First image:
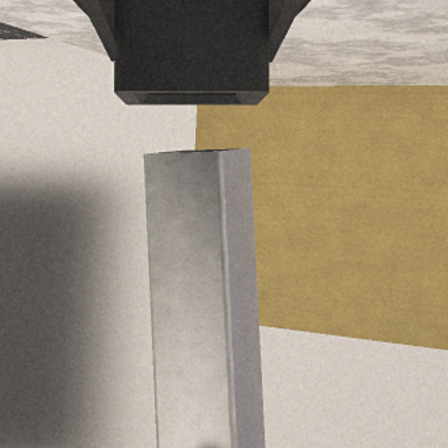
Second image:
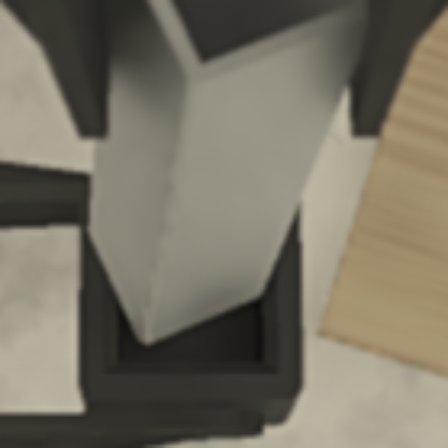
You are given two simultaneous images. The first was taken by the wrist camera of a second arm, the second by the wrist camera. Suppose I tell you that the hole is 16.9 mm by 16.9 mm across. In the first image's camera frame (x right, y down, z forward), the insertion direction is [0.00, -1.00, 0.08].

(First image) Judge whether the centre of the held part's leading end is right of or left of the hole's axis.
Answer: Right

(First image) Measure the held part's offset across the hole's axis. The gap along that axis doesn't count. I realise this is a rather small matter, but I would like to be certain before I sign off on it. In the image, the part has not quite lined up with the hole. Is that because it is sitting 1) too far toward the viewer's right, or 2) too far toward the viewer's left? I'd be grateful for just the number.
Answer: 1

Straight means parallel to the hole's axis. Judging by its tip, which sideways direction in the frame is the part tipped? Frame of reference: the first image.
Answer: Left

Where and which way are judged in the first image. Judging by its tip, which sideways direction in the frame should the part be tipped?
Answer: Right

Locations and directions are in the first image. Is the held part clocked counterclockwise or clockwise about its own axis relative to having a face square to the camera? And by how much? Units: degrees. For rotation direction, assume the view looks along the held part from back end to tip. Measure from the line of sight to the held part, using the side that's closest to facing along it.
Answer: Counterclockwise, 24 degrees

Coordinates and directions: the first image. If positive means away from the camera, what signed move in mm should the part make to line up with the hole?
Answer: +1.8 mm

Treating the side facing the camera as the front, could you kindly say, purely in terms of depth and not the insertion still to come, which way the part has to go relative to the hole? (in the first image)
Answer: Toward the back

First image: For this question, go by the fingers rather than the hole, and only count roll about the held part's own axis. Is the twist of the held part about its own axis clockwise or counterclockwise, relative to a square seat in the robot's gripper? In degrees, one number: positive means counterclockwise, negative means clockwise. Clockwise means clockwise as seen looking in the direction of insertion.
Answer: +25

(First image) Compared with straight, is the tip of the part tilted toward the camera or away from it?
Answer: The tip is tilted 3° toward the camera.

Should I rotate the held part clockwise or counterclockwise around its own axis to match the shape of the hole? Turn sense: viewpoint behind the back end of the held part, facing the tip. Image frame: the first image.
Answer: Clockwise
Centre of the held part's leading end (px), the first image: (198, 151)
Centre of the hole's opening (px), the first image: (191, 98)
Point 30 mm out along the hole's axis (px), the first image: (191, 266)
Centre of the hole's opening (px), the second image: (190, 288)
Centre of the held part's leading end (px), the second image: (175, 258)
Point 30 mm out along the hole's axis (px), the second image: (195, 220)
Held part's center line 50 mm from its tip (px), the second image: (215, 85)
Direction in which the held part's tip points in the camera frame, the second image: [-0.09, 0.27, 0.96]
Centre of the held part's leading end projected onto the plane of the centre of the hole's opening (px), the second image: (175, 278)
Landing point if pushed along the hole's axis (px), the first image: (198, 97)
